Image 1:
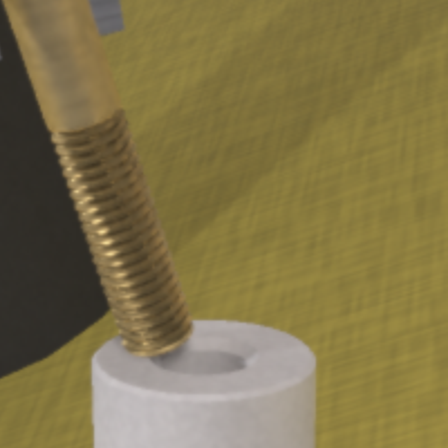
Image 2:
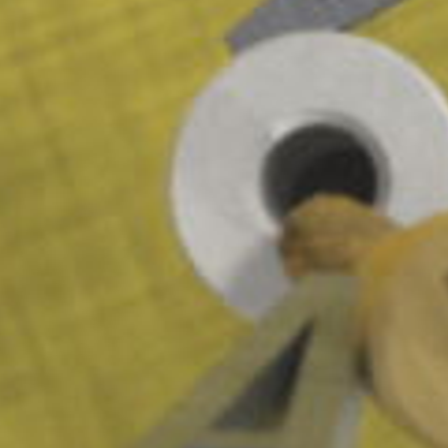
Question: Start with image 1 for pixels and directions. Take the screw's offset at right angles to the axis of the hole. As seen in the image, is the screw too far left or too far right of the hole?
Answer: Too far left
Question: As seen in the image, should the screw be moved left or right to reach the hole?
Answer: Right
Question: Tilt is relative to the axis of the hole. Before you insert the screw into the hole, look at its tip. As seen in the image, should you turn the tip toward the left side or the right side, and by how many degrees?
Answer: The left side, 16 degrees
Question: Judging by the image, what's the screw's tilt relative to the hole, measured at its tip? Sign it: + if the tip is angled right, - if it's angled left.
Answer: 16°
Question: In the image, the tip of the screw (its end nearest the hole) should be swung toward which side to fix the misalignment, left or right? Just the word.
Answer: left
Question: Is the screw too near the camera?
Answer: No
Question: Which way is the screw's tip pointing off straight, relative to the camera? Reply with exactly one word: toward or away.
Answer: away
